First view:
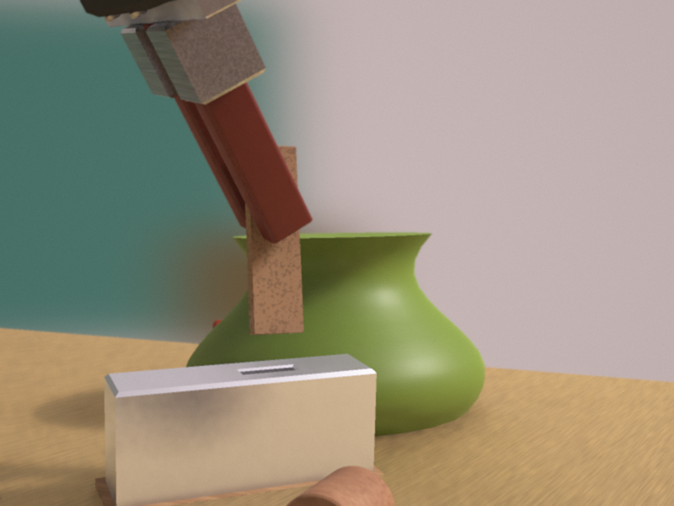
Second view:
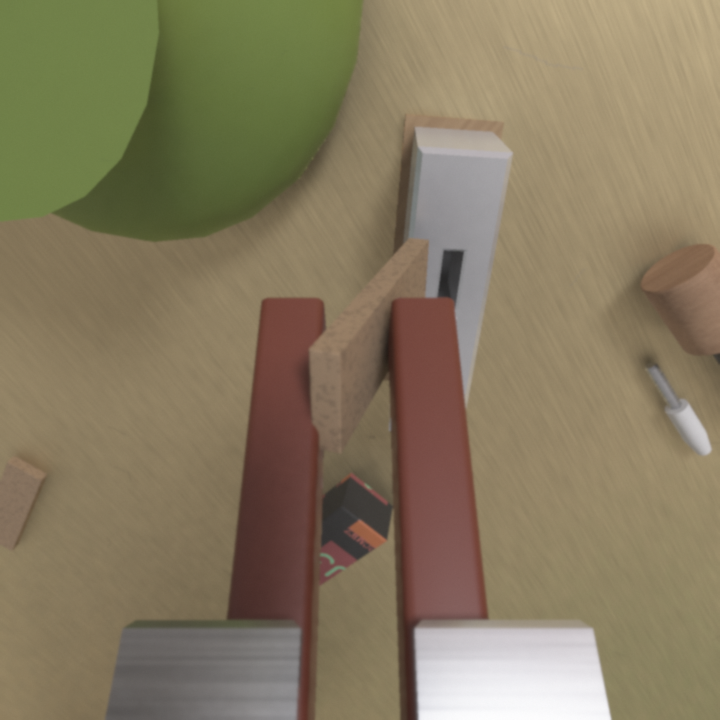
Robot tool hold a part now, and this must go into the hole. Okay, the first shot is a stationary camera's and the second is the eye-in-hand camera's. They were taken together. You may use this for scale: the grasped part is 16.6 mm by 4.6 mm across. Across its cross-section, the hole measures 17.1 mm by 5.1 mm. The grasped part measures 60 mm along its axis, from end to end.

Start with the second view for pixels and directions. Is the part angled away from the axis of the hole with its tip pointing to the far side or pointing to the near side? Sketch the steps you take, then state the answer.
Tip at [417, 273]
50 mm back along its center line: [348, 370]
If it were straight, that would be at [425, 389]
The difference has a component of 23.7 px to the near side
At about 5.46 px/mm, that's 23.7 / 5.46 = 4.3 mm
Its rear end leans asin(4.3 / 50) = 5° that way, so its tip points to the far side
So: Far side
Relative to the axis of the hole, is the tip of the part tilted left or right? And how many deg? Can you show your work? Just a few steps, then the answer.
Tip at [417, 273]
50 mm back along its center line: [348, 370]
If it were straight, that would be at [425, 389]
The difference has a component of 73.1 px left
At about 6.34 px/mm, that's 73.1 / 6.34 = 11.5 mm
Its rear end leans asin(11.5 / 50) = 13° that way, so its tip points right
So: Right, 13°
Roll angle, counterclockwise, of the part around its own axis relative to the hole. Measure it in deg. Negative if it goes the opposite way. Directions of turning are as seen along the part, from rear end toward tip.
3
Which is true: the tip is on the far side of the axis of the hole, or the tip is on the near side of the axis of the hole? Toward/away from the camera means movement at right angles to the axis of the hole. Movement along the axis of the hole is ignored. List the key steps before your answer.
The second view: tip at [417, 273], hole at [449, 284]
The first view: tip at [277, 333], hole at [268, 369]
Let g be the gap along the axis, d the offset away from the second view's camera, and s the offset to the right in the second view
s ≈ -7.2 mm
In the second view it looks -4.0 mm out along the axis: 0.38 g + 0.92 d + 0.06 s = -4.0
In the first view it looks 11.2 mm out along the axis: 0.96 g - 0.15 d - 0.23 s = 11.2
Solving: g = 8.8 mm, d = -7.5 mm
So: Near side
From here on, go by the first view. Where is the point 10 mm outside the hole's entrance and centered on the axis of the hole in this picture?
[269, 337]
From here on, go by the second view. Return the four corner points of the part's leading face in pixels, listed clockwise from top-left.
[409, 237], [429, 239], [424, 308], [406, 305]
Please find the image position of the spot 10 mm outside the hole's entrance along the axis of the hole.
[452, 300]
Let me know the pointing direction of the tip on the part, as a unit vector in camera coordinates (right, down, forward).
[0.31, -0.44, 0.84]
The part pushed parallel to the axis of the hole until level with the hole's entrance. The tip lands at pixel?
[416, 260]
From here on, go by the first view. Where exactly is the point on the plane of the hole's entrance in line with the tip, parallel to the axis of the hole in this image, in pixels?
[276, 360]
